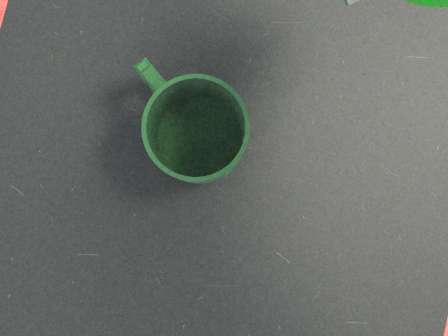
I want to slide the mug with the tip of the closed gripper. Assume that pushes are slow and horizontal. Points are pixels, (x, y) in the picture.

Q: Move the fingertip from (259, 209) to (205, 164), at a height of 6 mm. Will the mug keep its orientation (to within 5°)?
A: No
